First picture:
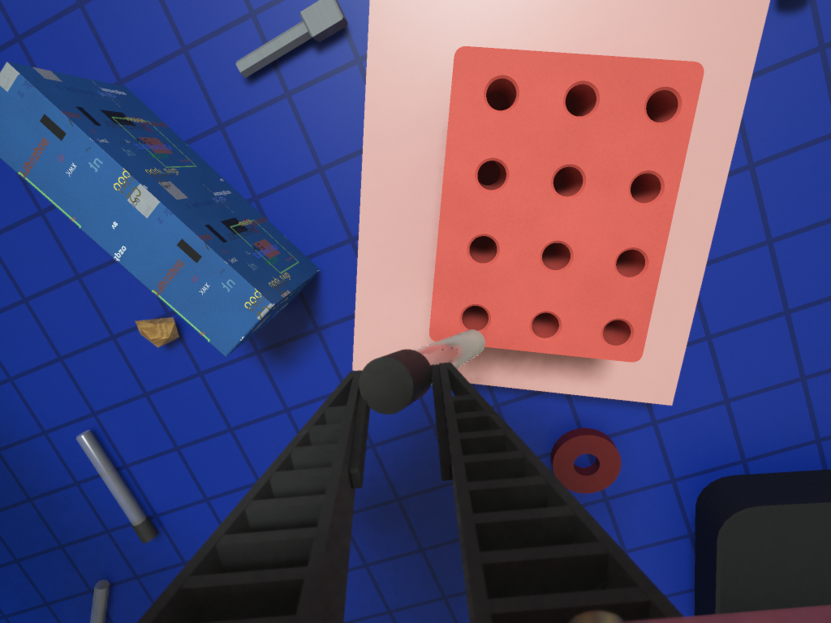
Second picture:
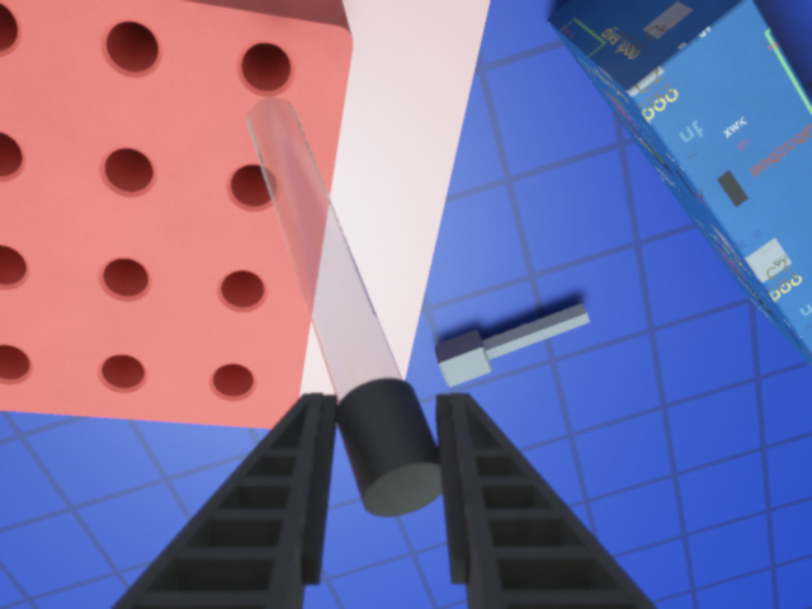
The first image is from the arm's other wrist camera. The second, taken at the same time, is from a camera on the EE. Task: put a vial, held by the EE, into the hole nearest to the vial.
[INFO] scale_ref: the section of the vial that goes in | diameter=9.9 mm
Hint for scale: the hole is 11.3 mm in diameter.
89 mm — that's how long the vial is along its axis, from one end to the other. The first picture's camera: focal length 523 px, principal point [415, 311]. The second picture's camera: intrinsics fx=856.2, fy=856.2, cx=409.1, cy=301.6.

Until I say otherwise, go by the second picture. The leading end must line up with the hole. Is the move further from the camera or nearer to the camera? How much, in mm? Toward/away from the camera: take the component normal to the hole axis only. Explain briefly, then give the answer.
The second picture: leading end at [271, 116], hole at [266, 68]
The first picture: leading end at [472, 342], hole at [475, 319]
Let g be the gap along the axis, d the offset away from the second picture's camera, and s the offset to the right in the second picture
s ≈ 1.6 mm
In the second picture it looks 9.2 mm out along the axis: 0.27 g + 0.96 d - 0.01 s = 9.2
In the first picture it looks 8.5 mm out along the axis: 0.29 g - 0.95 d - 0.11 s = 8.5
Solving: g = 31.9 mm, d = 0.6 mm
Final answer: 0.6 mm nearer

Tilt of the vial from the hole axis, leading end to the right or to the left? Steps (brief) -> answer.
Leading end at [271, 116]
50 mm back along its center line: [332, 286]
If it were straight, that would be at [266, 226]
The difference has a component of 72.3 px to the right
At about 6.53 px/mm, that's 72.3 / 6.53 = 11.1 mm
Its rear end leans asin(11.1 / 50) = 13° that way, so its leading end points to the left
Final answer: Left

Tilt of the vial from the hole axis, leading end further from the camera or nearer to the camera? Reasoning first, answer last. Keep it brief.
Leading end at [271, 116]
50 mm back along its center line: [332, 286]
If it were straight, that would be at [266, 226]
The difference has a component of 63.5 px further from the camera
At about 5.75 px/mm, that's 63.5 / 5.75 = 11.0 mm
Its rear end leans asin(11.0 / 50) = 13° that way, so its leading end points nearer to the camera
Final answer: Nearer
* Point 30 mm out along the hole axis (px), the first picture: [476, 343]
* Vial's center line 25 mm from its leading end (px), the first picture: [456, 350]
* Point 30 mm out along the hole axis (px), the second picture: [263, 110]
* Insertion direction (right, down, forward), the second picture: [-0.12, -0.51, 0.85]
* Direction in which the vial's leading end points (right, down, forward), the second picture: [-0.30, -0.69, 0.66]
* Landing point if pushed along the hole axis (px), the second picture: [273, 72]
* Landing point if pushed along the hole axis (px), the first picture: [471, 317]

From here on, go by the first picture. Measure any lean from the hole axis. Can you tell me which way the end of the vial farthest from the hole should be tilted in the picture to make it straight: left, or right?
Right

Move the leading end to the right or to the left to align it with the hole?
Right

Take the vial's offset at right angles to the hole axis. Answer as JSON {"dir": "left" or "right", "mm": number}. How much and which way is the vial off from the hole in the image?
{"dir": "left", "mm": 1.5}
